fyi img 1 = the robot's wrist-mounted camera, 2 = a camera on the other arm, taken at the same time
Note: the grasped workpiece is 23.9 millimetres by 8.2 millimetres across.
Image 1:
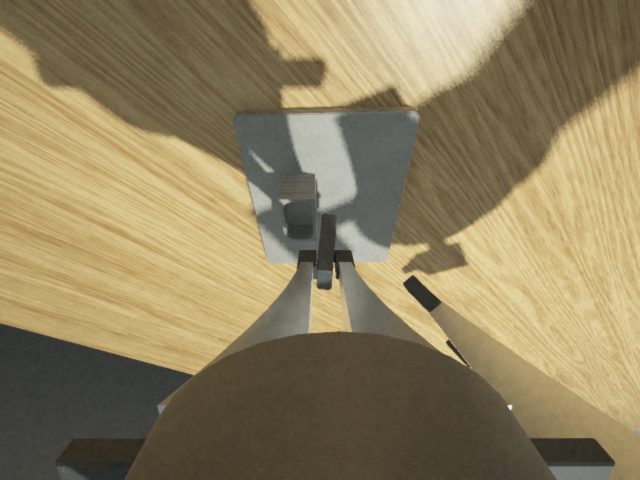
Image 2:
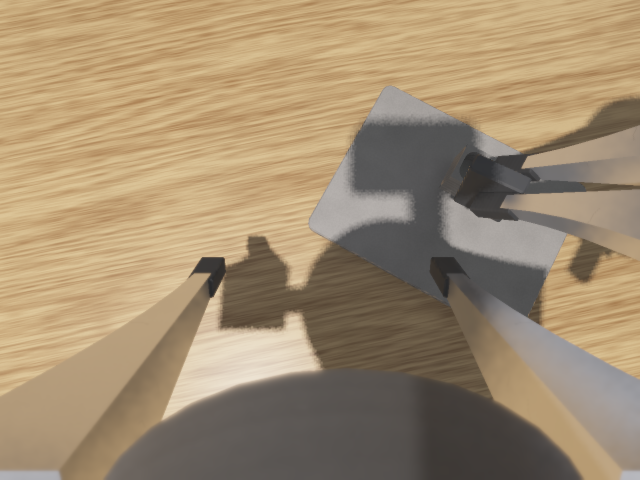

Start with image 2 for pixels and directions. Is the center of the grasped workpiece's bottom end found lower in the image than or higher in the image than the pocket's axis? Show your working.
Leading end at (479, 205), pocket at (491, 176)
Gap along the axis ≈ 3.5 mm
Pushed straight in, it lands at (476, 206)
Its miss has a component of 30.5 px toward the bottom of the picture
Scale that way ≈ 1.99 px/mm
Offset = 30.5 / 1.99 = 15.3 mm
So: lower
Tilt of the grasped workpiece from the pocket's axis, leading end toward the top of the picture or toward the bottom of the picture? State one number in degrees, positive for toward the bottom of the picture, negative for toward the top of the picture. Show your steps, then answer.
Leading end at (479, 205)
30 mm back along its center line: (497, 177)
If it were straight, that would be at (506, 189)
The difference has a component of 11.8 px toward the top of the picture
At about 2.35 px/mm, that's 11.8 / 2.35 = 5.0 mm
Its rear end leans asin(5.0 / 30) = 10° that way, so its leading end points toward the bottom of the picture
So: 10
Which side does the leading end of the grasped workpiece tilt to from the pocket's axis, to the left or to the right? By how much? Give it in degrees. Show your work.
Leading end at (479, 205)
30 mm back along its center line: (497, 177)
If it were straight, that would be at (506, 189)
The difference has a component of 7.3 px to the left
At about 2.41 px/mm, that's 7.3 / 2.41 = 3.0 mm
Its rear end leans asin(3.0 / 30) = 6° that way, so its leading end points to the right
So: right, 6°
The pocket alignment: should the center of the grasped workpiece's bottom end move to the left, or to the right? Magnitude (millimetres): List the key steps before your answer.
Leading end at (479, 205), pocket at (491, 176)
Gap along the axis ≈ 3.5 mm
Pushed straight in, it lands at (476, 206)
Its miss has a component of 16.7 px to the left
Scale that way ≈ 2.03 px/mm
Offset = 16.7 / 2.03 = 8.2 mm
So: right, 8.2 mm
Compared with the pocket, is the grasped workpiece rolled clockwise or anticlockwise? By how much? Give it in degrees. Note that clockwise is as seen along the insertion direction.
clockwise, 1°
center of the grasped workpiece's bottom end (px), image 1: (329, 225)
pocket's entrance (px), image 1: (299, 221)
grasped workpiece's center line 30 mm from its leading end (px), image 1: (324, 273)
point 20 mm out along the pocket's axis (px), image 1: (297, 249)
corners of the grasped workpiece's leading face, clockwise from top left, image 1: (323, 214), (335, 214), (334, 236), (323, 235)
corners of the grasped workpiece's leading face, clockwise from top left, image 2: (460, 189), (504, 210), (498, 221), (454, 200)
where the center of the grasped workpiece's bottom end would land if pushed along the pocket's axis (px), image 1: (329, 221)
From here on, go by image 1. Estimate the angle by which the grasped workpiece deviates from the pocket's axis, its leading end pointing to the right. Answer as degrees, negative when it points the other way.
5
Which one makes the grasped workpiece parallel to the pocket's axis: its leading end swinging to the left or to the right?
left
